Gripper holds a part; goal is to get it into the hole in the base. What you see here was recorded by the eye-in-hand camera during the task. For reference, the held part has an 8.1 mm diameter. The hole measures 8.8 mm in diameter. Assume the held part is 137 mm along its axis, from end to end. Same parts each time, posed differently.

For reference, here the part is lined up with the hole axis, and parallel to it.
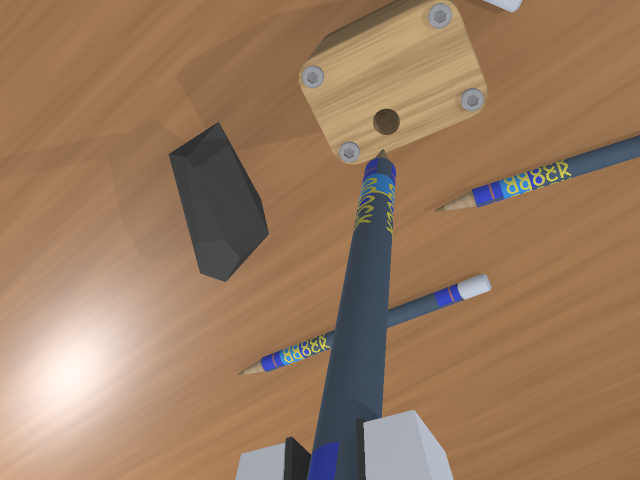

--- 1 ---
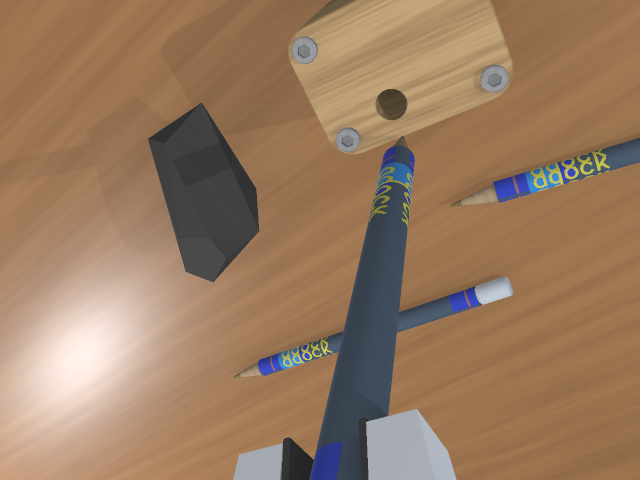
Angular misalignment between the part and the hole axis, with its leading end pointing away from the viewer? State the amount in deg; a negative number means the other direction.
0
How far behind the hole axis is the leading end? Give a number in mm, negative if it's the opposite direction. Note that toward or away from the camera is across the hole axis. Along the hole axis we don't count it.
8.0
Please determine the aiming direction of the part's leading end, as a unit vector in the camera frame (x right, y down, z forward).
[0.18, -0.49, 0.86]

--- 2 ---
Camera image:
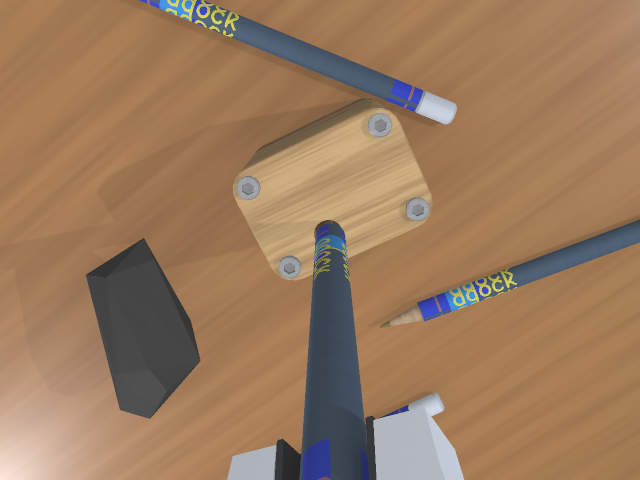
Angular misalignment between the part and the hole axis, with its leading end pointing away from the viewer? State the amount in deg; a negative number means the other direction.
0
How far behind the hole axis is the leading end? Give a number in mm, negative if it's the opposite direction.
-4.3
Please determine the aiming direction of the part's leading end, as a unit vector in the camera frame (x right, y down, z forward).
[0.01, -0.29, 0.96]

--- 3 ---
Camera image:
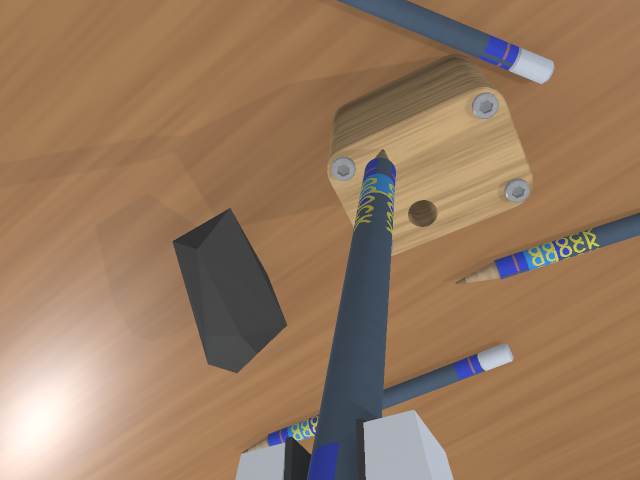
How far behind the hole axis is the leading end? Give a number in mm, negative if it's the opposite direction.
-22.1
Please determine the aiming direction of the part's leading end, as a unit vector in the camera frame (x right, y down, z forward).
[0.13, -0.46, 0.88]

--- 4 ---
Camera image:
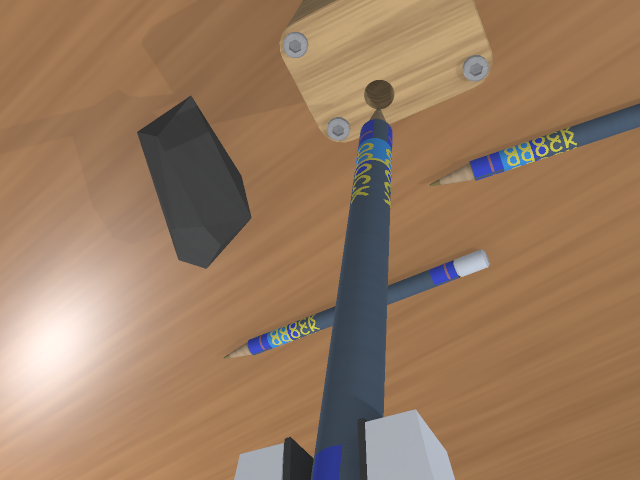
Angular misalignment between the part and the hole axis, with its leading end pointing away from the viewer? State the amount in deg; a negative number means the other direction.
-2
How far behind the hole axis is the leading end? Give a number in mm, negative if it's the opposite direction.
-0.1
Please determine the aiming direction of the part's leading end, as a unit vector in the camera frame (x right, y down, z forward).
[0.11, -0.55, 0.82]

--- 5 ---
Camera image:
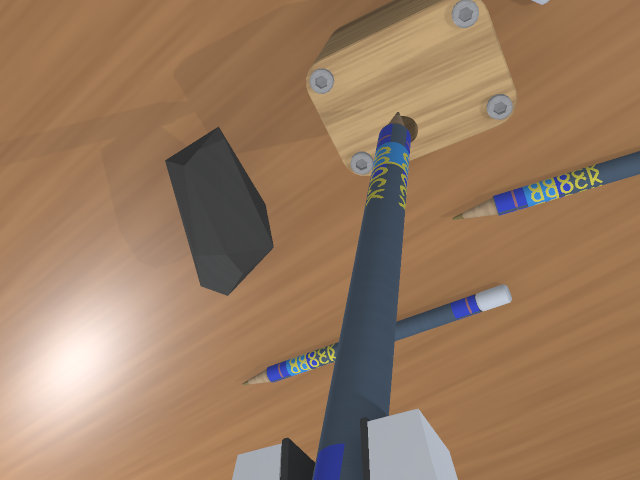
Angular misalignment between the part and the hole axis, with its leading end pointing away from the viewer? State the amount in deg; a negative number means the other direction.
-3
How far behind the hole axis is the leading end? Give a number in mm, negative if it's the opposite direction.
-8.1
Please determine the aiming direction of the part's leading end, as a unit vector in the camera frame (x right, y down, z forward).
[0.16, -0.54, 0.83]

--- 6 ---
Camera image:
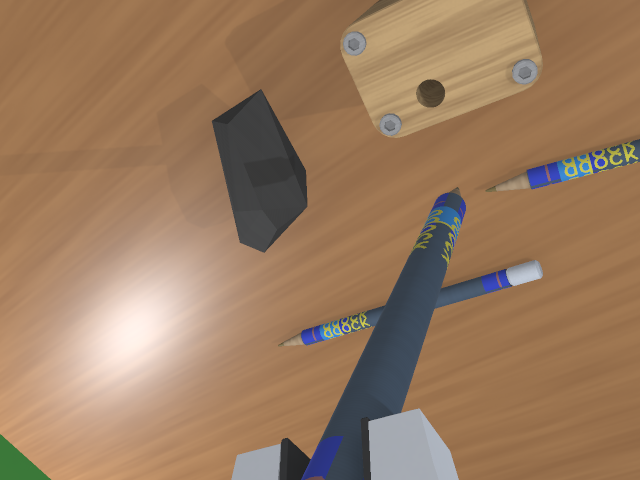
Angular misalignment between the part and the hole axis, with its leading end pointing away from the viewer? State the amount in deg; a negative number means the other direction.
7
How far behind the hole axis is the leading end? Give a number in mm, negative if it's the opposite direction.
17.4
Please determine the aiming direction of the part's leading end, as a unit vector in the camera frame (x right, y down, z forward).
[0.32, -0.36, 0.88]

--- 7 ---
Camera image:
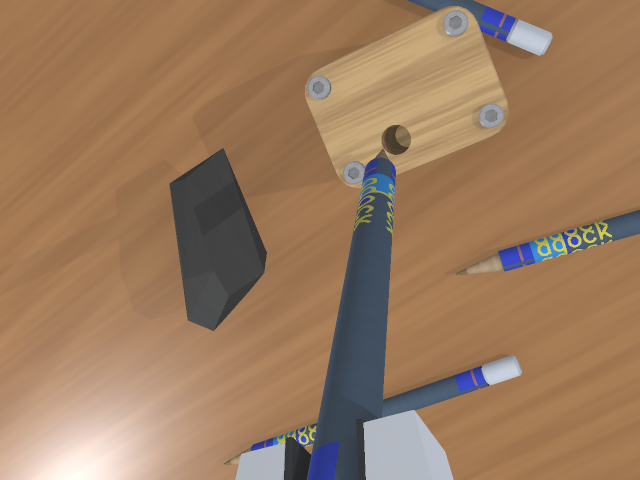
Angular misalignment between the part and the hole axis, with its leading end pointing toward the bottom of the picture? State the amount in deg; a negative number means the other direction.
-15
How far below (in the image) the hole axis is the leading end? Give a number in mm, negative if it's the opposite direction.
2.5
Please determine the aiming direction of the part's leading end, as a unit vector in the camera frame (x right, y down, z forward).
[0.13, -0.46, 0.88]
